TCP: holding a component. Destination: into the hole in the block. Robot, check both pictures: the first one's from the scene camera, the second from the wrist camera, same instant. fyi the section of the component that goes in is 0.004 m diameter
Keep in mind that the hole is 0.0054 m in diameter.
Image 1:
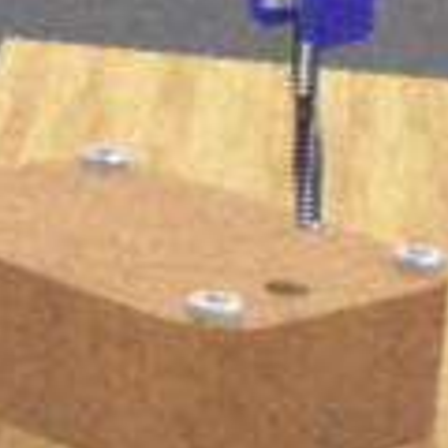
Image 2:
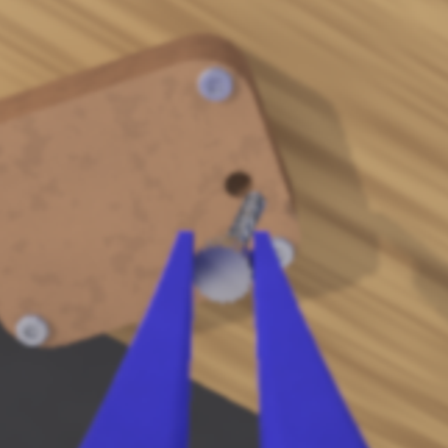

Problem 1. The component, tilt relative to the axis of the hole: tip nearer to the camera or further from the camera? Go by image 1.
Nearer
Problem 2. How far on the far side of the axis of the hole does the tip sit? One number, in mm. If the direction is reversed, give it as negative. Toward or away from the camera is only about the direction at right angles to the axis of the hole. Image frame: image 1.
-2.2
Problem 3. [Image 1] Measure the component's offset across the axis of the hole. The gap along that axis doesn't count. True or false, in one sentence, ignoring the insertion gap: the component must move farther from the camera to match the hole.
True, it must move farther from the camera.
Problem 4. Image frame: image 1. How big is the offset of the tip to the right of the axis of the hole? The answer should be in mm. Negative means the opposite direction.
+1.7
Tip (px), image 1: (308, 228)
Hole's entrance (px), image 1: (287, 289)
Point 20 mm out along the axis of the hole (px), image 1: (303, 114)
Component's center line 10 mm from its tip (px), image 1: (307, 137)
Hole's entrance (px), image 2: (239, 184)
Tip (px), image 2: (255, 201)
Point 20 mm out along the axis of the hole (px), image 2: (241, 232)
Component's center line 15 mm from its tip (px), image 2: (238, 237)
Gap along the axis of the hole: 7.8 mm
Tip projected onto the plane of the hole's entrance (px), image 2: (254, 183)
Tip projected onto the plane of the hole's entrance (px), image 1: (302, 296)
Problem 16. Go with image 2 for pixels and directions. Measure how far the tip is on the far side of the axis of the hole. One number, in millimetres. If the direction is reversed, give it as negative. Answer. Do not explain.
0.0
